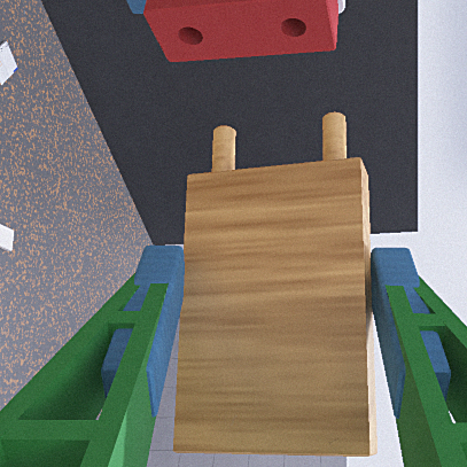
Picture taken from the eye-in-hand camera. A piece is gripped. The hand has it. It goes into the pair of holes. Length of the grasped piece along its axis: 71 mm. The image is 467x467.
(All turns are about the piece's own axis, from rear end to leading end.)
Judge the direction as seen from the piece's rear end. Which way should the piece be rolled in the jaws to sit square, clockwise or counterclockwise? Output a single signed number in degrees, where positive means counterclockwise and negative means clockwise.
-16

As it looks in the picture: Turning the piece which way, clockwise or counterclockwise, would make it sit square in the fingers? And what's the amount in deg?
16° clockwise

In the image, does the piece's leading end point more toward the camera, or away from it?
away

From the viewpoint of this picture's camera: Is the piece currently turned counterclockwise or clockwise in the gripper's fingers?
counterclockwise
